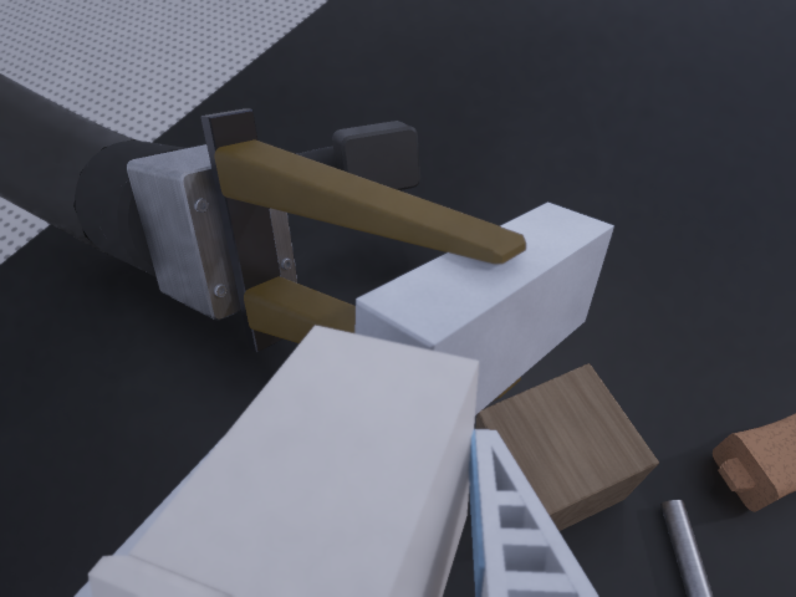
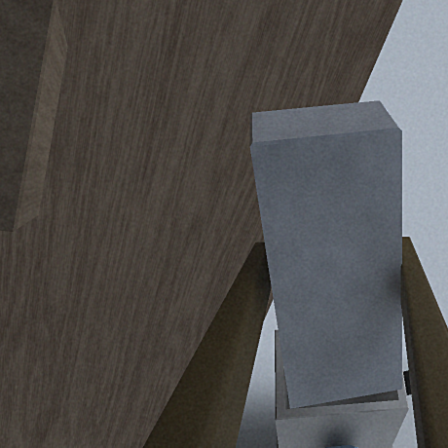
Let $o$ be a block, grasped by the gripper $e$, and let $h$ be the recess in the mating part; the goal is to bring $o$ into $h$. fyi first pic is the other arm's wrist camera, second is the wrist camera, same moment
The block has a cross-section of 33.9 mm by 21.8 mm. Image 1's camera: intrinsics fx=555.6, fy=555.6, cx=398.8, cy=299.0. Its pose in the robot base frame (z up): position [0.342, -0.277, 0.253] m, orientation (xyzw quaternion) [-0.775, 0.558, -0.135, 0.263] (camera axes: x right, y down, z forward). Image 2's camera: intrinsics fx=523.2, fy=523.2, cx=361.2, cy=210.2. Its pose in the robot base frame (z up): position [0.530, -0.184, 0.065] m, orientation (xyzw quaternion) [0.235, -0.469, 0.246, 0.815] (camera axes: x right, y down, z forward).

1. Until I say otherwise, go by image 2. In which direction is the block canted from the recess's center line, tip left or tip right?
Right
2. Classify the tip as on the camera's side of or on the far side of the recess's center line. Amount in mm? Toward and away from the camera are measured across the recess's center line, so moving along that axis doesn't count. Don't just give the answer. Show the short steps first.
Image 2: tip at (341, 373), recess at (339, 367)
Image 1: tip at (386, 384), recess at (396, 425)
Let g be the gap along the axis, d the offset away from image 2's camera, and s the offset to the right in image 2
s ≈ 1.0 mm
In image 2 it looks -1.7 mm out along the axis: 0.39 g + 0.92 d - 0.01 s = -1.7
In image 1 it looks 6.8 mm out along the axis: 0.77 g + 0.33 d + 0.54 s = 6.8
Solving: g = 10.9 mm, d = -6.5 mm
So: 6.5 mm to the camera's side
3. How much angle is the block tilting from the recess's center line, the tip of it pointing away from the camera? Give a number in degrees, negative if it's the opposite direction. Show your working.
If it were straight, the block would be seen about 22° from end-on
It's seen about 43° from end-on
Its tail end leans 43 - 22 = 21° away from the camera, so its tip points towards the camera
So: -21
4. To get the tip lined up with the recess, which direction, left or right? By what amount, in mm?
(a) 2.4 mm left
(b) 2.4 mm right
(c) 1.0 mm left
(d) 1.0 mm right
c
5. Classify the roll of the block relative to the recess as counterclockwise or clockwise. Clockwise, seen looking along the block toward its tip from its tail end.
Counterclockwise
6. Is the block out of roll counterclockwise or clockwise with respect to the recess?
Counterclockwise
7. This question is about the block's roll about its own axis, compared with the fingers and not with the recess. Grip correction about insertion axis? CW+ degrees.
+10°
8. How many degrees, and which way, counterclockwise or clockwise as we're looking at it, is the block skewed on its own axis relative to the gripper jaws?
10 degrees counterclockwise
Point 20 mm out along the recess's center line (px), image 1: (427, 363)
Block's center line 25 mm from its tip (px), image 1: (455, 338)
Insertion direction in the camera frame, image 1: [-0.35, 0.53, -0.77]
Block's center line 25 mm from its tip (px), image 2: (336, 312)
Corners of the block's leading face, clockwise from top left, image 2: (288, 358), (384, 342), (399, 389), (292, 408)
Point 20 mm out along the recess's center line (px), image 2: (342, 341)
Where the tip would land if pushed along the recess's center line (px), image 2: (339, 385)
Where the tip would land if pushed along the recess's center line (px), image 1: (367, 419)
